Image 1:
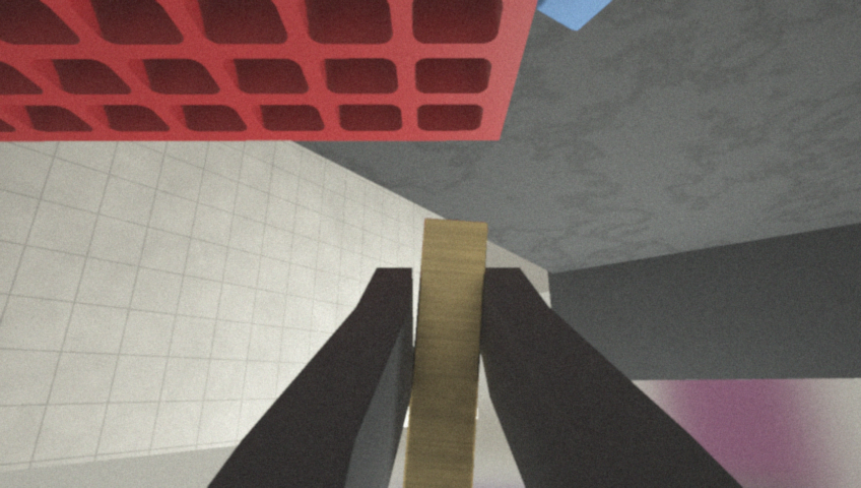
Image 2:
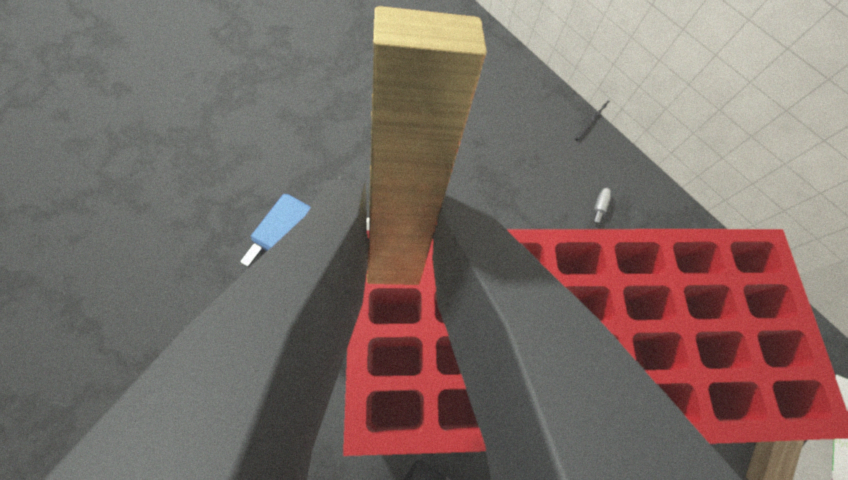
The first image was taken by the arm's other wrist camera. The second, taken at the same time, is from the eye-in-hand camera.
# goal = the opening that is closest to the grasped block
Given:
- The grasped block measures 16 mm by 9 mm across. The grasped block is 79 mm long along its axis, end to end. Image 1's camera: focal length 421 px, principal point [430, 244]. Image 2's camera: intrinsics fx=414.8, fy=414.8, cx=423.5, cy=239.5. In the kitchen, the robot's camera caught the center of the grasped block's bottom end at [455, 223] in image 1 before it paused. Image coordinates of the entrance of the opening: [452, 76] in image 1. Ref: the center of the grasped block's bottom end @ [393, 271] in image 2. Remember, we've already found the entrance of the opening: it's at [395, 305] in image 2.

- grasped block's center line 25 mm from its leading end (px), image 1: [448, 321]
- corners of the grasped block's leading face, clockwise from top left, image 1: [424, 217], [488, 222], [484, 229], [424, 224]
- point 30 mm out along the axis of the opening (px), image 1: [454, 169]
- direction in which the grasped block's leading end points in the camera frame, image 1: [0.08, -0.99, 0.15]
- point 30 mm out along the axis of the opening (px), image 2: [394, 287]
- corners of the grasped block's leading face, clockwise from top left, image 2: [368, 257], [419, 259], [420, 285], [366, 284]
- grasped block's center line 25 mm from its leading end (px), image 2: [400, 227]
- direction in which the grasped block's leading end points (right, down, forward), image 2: [-0.13, 0.51, 0.85]
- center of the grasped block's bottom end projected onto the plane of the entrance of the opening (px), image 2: [395, 302]
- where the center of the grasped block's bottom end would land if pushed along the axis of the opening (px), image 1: [452, 80]
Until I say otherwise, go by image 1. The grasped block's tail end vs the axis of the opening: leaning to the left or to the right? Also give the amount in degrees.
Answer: 5 degrees left
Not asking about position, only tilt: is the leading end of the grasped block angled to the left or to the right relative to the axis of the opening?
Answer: right
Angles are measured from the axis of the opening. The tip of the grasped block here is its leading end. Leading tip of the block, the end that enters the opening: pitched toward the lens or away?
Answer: Toward the lens
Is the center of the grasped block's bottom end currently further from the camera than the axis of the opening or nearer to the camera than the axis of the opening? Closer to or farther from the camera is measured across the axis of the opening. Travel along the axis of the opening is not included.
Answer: further
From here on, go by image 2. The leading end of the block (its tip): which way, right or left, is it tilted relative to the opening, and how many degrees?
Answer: Left, 4°
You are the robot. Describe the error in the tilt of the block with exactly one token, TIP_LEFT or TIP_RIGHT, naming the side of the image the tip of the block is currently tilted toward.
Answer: TIP_LEFT
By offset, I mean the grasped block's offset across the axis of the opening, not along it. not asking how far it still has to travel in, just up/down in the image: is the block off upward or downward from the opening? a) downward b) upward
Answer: b
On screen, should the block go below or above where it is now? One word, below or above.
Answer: below
